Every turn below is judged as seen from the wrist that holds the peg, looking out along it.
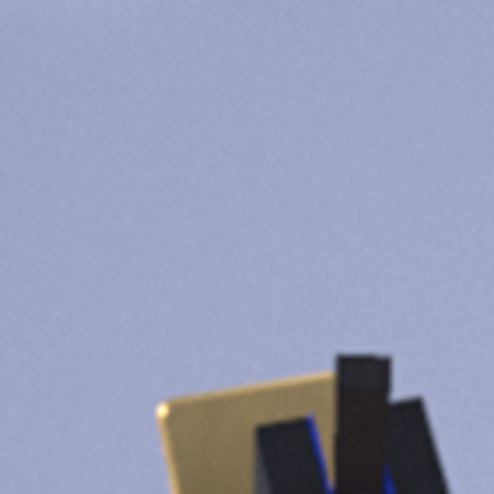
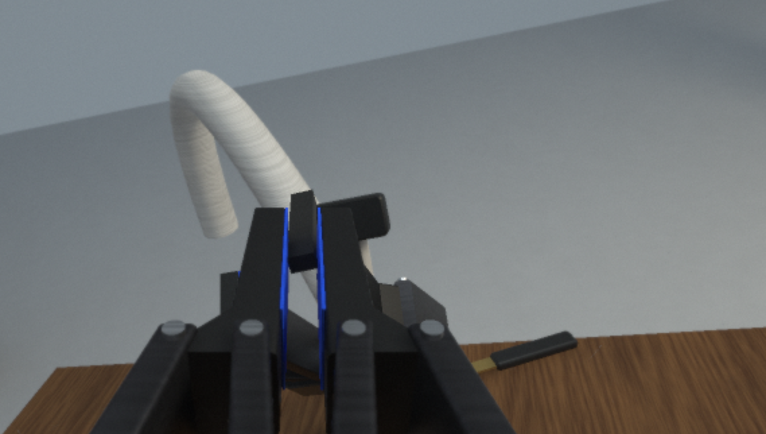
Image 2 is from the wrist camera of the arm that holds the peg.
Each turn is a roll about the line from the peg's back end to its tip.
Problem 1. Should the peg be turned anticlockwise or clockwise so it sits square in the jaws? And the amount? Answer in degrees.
Clockwise, 14°
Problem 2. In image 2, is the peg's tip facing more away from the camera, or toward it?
Away
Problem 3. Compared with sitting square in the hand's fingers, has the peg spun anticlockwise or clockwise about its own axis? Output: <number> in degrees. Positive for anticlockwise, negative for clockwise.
+14
